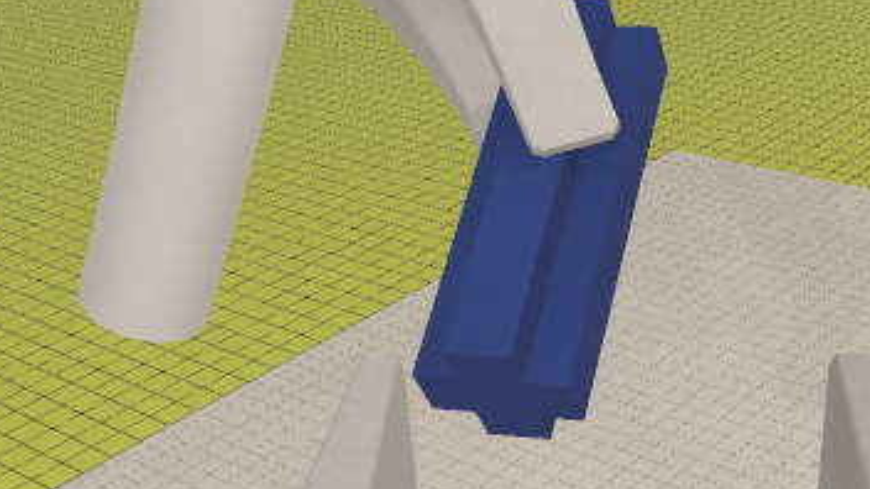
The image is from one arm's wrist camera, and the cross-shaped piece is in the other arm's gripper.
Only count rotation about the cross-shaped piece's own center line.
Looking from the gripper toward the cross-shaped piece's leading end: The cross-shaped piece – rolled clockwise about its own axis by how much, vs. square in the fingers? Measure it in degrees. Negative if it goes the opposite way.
+15
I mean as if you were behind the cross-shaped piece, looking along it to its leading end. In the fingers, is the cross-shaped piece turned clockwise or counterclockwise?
clockwise
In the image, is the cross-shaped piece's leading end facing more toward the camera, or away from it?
toward
